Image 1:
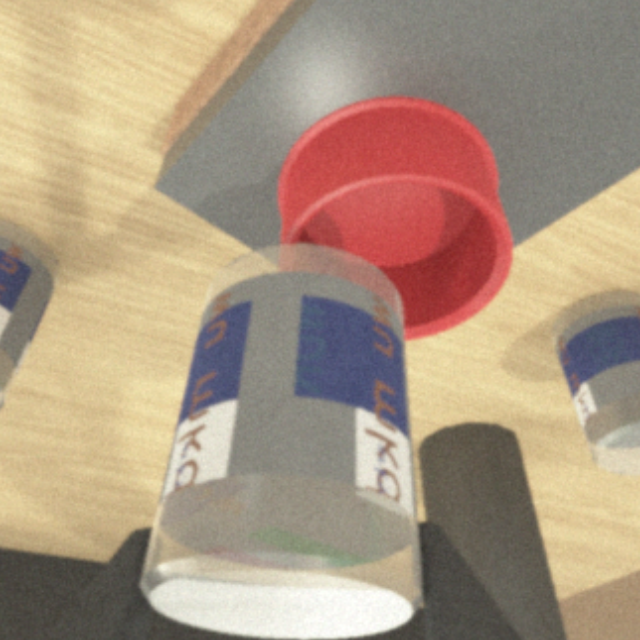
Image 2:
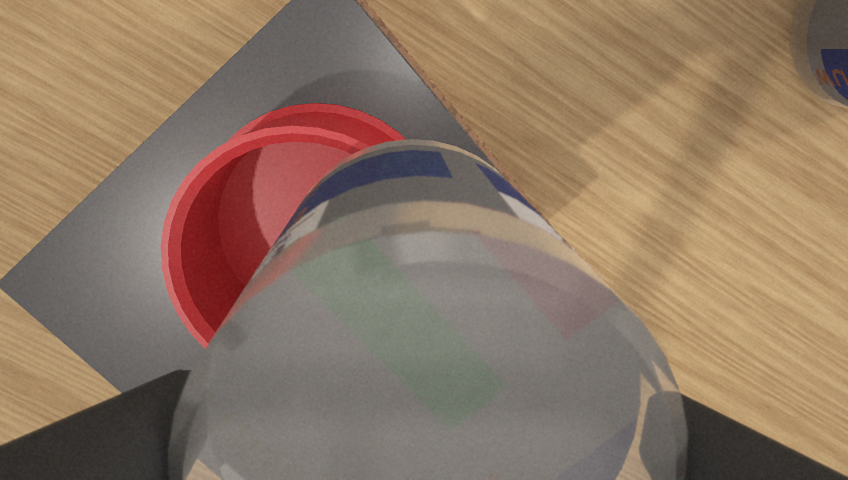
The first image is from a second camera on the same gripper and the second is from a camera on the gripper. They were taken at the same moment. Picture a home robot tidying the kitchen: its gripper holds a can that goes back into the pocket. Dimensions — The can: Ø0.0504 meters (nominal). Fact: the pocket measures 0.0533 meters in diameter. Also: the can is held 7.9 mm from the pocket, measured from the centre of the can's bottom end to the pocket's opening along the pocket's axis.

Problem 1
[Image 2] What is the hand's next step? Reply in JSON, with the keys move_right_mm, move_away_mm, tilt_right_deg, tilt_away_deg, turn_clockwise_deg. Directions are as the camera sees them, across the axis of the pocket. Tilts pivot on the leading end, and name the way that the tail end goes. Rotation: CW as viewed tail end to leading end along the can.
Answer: {"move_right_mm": -22.1, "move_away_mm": 10.2, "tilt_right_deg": -2, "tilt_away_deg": 2, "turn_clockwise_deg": 0}
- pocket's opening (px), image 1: [394, 270]
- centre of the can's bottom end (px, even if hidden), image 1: [304, 309]
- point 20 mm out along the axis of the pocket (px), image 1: [401, 329]
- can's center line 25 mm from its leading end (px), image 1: [298, 391]
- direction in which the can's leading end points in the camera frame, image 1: [0.03, -0.75, 0.66]
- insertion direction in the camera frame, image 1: [0.00, -0.73, 0.68]
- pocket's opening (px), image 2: [302, 266]
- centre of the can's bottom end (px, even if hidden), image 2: [412, 262]
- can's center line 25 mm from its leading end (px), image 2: [417, 309]
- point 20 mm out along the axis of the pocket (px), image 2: [283, 302]
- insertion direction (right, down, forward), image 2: [-0.02, -0.29, 0.96]
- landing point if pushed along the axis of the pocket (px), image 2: [413, 250]
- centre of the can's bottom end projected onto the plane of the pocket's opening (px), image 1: [305, 287]
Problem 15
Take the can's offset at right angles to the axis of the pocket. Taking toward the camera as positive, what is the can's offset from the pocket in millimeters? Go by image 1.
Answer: -5.0 mm
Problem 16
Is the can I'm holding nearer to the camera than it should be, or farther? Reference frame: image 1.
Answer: It's farther than it should be.
